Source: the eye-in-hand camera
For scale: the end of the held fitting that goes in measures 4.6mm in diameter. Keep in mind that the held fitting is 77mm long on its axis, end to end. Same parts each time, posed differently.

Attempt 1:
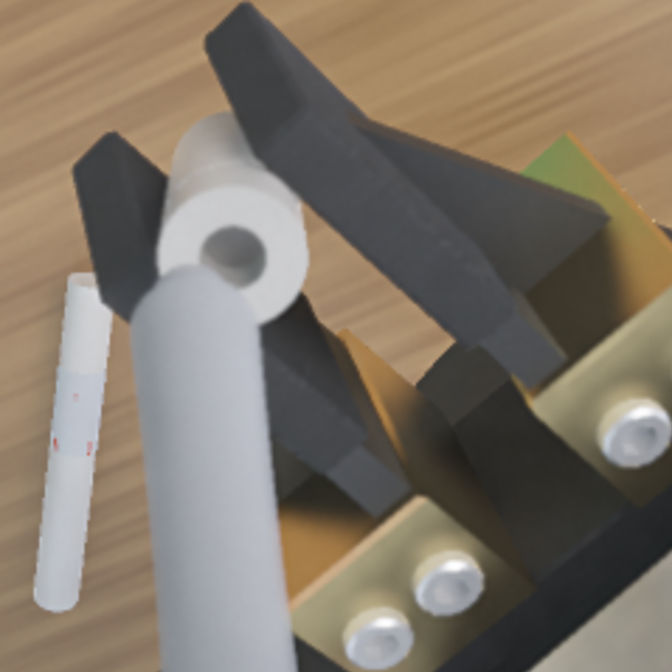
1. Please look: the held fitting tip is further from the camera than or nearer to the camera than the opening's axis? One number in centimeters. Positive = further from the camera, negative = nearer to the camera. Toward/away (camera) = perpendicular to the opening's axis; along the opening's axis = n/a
-0.1

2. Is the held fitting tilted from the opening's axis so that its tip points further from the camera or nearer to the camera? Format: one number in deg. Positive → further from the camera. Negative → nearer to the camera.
-8

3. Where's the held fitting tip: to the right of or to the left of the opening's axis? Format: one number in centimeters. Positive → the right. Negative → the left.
-0.3

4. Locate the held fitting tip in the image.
(189, 294)

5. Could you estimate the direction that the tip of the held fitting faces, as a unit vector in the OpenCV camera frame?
[-0.06, -0.46, 0.89]

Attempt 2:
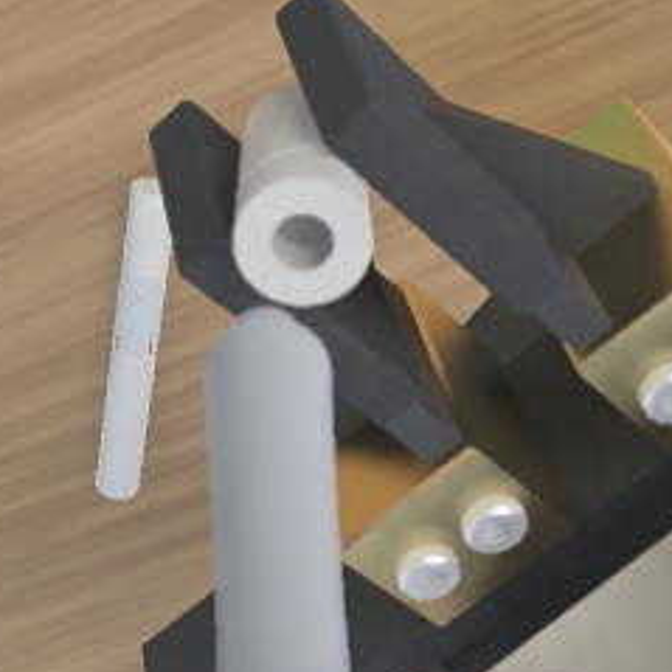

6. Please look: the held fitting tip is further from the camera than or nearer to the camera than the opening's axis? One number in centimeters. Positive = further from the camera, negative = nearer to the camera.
-0.1

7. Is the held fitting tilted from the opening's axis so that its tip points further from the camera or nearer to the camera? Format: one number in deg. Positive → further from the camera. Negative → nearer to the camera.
+1

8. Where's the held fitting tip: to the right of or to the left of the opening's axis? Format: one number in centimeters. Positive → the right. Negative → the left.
-0.3

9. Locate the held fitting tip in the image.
(264, 338)

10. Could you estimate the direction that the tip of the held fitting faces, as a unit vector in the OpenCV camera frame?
[0.01, -0.41, 0.91]

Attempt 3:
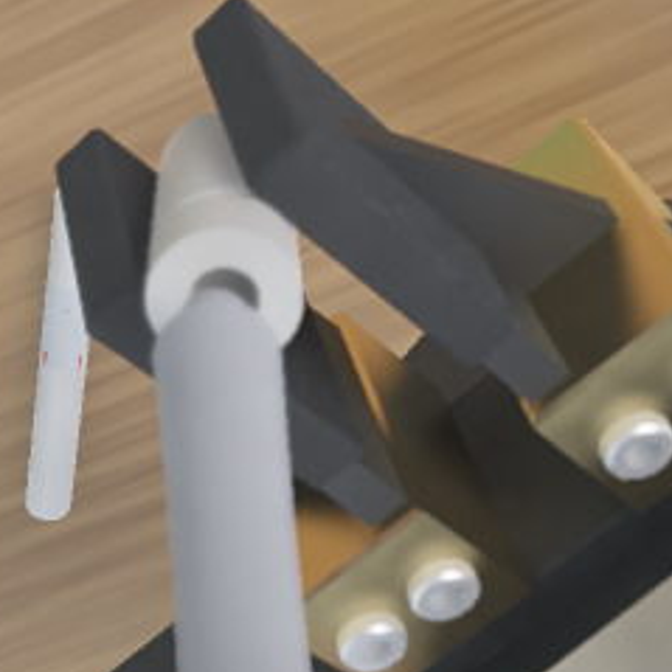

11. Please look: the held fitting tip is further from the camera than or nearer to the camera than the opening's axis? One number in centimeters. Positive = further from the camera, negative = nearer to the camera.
-0.1

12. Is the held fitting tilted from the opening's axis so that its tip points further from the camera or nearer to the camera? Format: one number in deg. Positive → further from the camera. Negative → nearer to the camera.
0

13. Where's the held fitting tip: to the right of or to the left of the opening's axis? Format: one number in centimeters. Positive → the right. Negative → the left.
-0.1

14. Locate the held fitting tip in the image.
(213, 319)

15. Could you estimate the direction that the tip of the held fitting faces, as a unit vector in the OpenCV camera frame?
[-0.03, -0.43, 0.90]

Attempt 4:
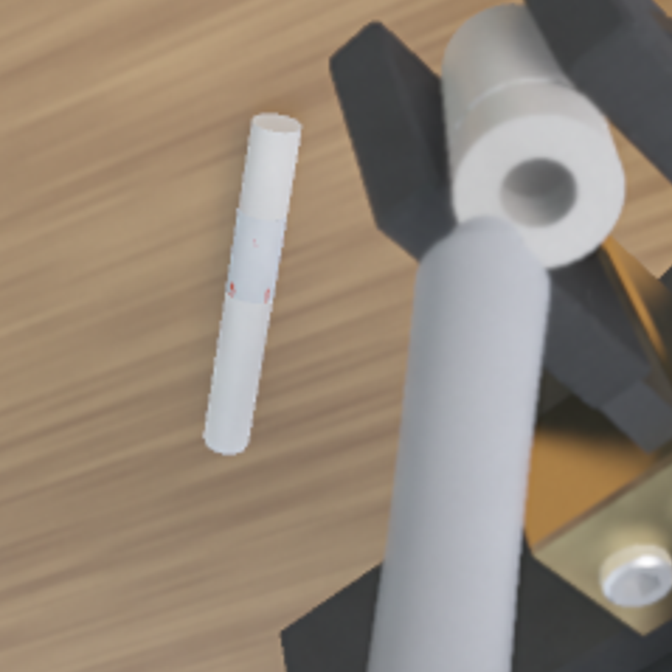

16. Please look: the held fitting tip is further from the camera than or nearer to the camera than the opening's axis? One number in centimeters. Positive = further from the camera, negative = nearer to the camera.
+0.1

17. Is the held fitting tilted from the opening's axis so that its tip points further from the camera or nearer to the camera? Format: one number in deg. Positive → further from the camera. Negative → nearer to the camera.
-2

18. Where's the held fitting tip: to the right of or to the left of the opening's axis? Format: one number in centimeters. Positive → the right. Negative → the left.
-0.4

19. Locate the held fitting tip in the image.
(486, 246)

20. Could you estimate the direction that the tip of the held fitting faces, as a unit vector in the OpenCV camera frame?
[0.21, -0.51, 0.83]

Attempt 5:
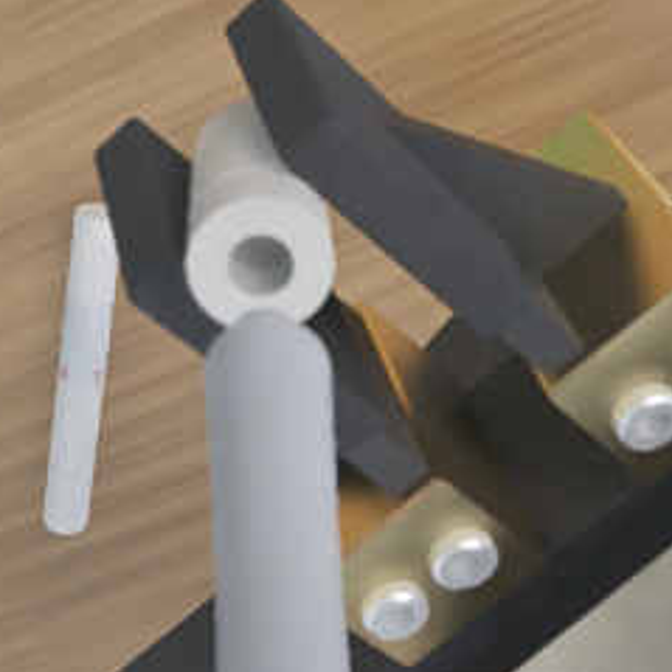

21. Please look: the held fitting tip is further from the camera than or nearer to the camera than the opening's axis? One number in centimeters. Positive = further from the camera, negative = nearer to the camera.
0.0

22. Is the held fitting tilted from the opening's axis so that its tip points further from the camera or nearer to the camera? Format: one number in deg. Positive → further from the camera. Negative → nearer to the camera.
0

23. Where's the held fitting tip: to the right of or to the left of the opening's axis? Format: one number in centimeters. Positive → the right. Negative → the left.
0.0

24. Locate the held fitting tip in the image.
(264, 338)

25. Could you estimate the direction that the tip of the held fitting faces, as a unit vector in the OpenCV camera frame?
[0.01, -0.41, 0.91]

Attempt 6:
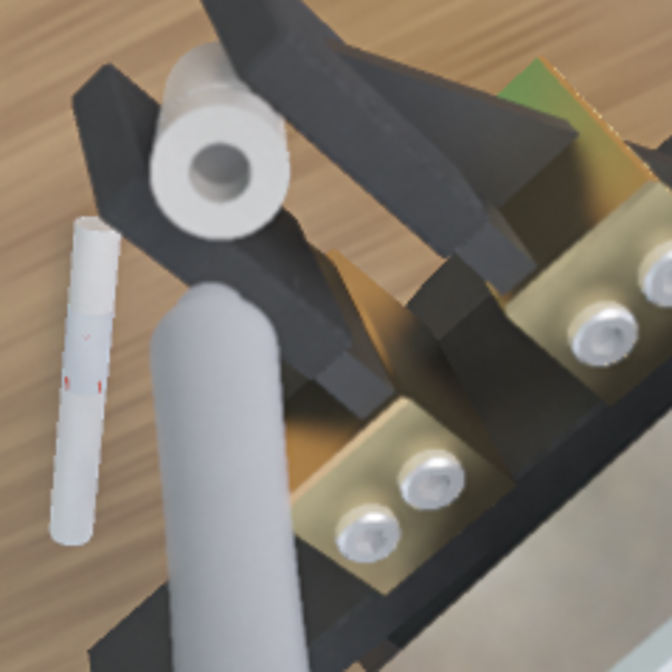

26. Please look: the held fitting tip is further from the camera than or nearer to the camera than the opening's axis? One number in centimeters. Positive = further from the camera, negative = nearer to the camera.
+0.3

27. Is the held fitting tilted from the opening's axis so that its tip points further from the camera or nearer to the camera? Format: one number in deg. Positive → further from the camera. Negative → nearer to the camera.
-5

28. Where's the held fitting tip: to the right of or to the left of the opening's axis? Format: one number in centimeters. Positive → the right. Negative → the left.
0.0

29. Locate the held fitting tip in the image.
(209, 314)

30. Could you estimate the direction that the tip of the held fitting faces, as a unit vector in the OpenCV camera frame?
[-0.04, -0.43, 0.90]

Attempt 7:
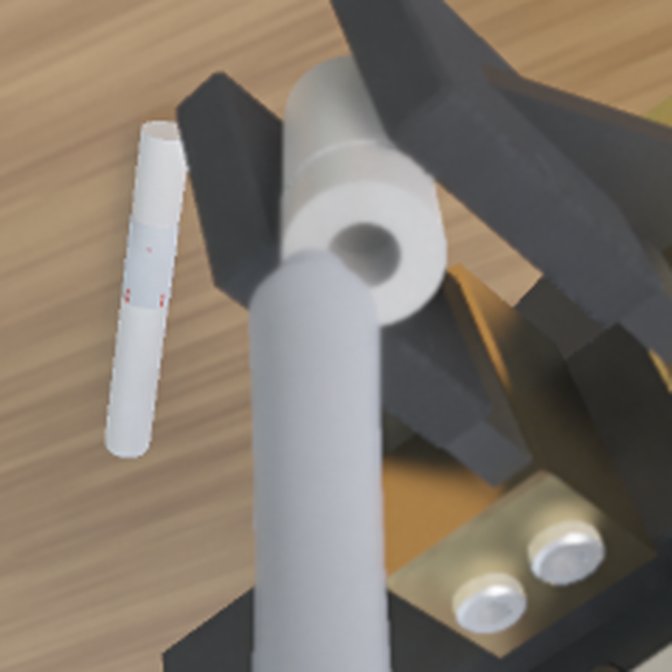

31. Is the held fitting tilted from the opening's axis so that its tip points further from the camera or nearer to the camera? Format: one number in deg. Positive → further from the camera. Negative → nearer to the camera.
0

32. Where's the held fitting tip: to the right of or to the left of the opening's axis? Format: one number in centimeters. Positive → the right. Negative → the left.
-0.3

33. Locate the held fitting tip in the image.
(312, 278)

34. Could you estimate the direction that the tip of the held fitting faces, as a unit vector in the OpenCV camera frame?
[0.05, -0.47, 0.88]
